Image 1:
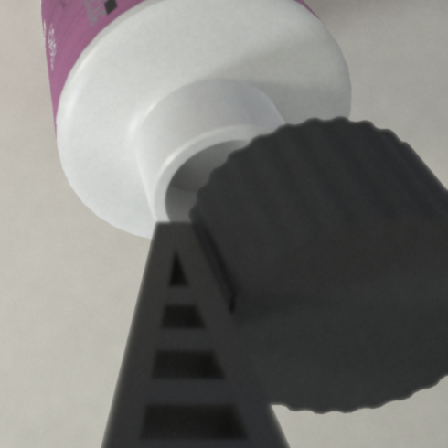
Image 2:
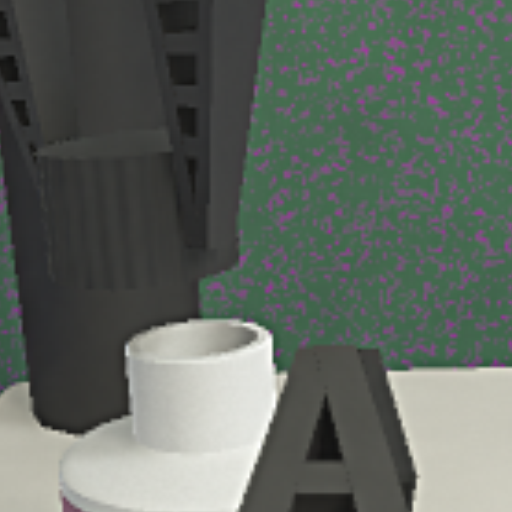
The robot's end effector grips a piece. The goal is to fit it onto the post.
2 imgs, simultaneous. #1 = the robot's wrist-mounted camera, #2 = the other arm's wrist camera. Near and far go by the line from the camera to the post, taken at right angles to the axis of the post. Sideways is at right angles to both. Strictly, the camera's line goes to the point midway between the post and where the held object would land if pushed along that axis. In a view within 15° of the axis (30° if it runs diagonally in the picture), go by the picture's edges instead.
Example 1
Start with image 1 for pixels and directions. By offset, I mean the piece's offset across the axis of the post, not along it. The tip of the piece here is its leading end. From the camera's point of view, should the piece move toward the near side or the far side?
Toward the far side.

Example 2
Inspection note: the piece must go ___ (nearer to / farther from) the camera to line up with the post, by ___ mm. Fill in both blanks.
Farther from, 1.6 mm

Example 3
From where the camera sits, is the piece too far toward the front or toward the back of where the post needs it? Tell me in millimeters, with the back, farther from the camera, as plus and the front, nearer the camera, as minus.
-1.6 mm

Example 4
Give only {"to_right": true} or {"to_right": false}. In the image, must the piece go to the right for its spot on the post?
{"to_right": false}

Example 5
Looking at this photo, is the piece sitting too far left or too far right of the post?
It's sitting too far right.

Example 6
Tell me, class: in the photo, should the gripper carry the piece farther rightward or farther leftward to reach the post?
It should carry it farther leftward.
